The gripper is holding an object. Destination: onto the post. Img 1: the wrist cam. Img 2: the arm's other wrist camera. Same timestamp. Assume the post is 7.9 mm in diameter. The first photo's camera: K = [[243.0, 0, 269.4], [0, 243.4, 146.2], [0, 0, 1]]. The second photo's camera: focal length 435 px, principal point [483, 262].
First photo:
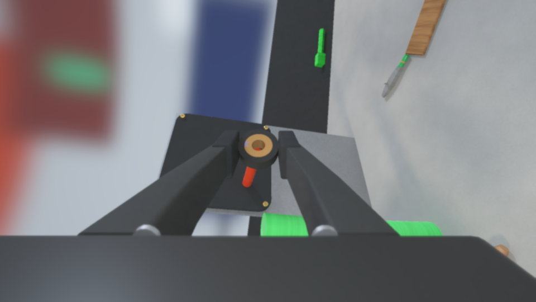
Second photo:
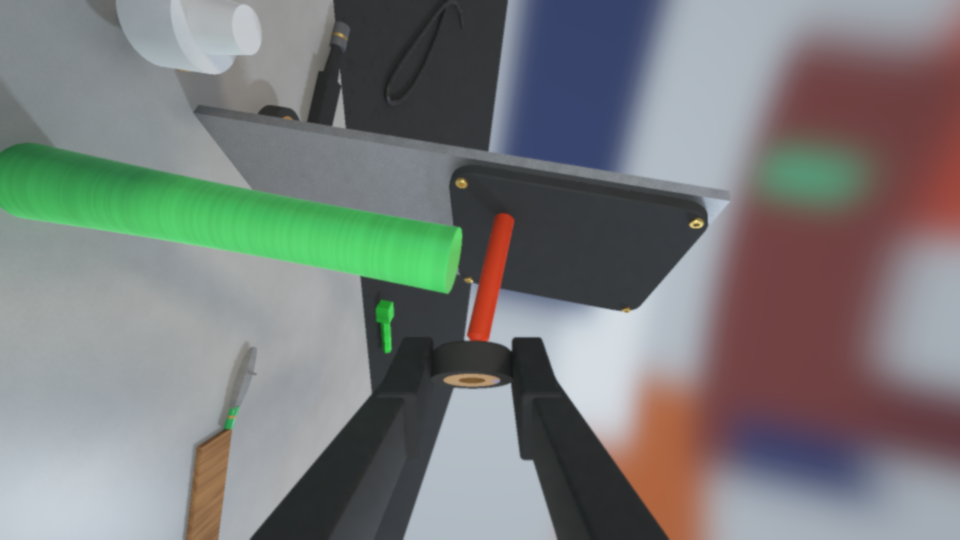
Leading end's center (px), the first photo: [258, 153]
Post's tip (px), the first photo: [257, 151]
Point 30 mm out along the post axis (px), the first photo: [265, 124]
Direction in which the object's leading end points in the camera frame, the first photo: [-0.01, 0.57, 0.82]
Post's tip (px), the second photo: [476, 341]
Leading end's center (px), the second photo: [472, 351]
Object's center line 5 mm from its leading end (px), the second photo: [472, 366]
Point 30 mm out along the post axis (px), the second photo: [456, 432]
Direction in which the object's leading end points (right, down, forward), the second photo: [0.00, -0.89, 0.46]
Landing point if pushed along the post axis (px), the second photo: [475, 336]
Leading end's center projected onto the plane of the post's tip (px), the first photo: [257, 157]
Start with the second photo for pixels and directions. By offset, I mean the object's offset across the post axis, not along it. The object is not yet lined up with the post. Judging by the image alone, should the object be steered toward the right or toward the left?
Toward the right
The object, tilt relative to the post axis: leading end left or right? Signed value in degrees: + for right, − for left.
-12
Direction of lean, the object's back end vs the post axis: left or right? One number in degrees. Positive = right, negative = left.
12
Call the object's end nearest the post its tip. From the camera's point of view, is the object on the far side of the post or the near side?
The near side
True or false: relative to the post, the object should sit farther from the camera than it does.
True
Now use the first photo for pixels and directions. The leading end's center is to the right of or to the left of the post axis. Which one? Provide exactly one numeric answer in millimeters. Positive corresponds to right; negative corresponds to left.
1.5
